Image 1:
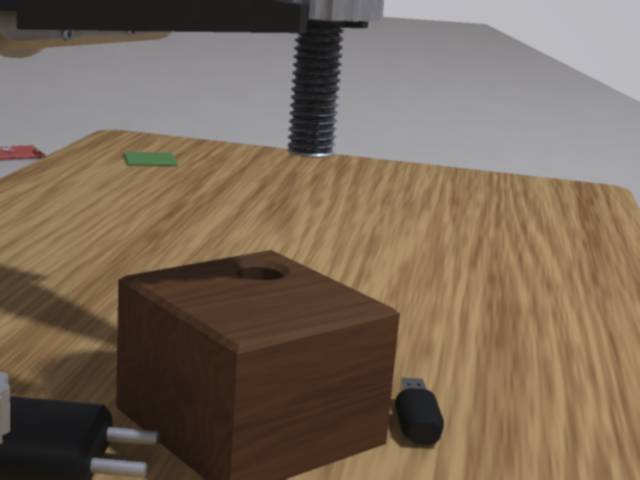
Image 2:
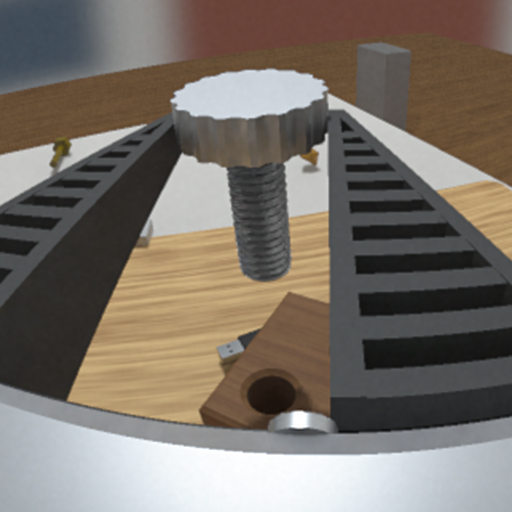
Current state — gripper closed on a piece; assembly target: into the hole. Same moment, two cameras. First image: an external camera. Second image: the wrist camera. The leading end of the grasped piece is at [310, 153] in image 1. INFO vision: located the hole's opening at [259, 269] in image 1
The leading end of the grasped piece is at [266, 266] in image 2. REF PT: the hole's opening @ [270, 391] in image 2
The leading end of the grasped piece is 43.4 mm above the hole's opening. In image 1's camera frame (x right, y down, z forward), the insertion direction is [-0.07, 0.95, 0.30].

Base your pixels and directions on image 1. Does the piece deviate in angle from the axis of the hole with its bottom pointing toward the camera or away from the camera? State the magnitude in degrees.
Toward, 1°
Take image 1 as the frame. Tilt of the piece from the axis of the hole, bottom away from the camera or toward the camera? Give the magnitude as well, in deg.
Toward, 1°
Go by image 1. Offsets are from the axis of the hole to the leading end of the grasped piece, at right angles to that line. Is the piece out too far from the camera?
No
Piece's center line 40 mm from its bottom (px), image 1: [319, 27]
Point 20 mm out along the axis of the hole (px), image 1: [263, 213]
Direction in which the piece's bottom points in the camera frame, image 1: [-0.07, 0.96, 0.28]
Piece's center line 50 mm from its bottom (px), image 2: [250, 109]
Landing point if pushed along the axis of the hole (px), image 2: [274, 355]
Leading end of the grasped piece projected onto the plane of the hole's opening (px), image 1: [301, 280]
